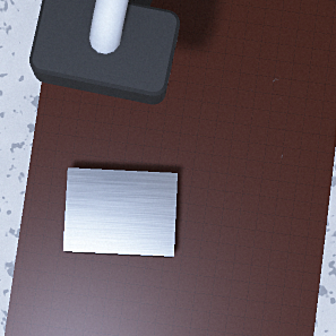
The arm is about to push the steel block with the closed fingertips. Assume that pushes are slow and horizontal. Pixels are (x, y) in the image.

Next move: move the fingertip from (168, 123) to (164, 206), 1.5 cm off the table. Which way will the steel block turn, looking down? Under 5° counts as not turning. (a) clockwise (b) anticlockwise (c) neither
a

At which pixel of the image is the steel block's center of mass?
(120, 213)

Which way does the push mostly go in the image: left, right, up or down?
down
